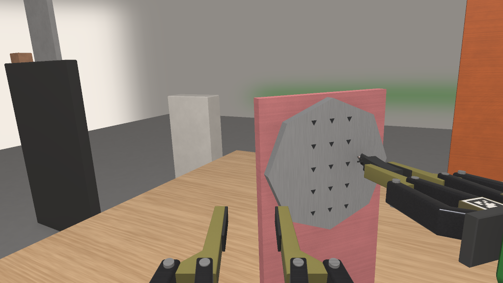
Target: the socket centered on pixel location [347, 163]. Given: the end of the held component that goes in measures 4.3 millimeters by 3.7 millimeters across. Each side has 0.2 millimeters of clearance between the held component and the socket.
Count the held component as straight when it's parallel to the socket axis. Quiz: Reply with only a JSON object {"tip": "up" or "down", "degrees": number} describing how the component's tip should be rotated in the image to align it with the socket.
{"tip": "down", "degrees": 5}
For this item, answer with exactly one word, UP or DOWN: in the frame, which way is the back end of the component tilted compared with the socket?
DOWN
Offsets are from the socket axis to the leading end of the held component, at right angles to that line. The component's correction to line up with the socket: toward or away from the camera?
Toward
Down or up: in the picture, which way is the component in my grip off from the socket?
up
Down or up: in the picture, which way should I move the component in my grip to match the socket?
down
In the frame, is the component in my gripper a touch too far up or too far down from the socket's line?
up
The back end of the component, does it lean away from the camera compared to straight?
No
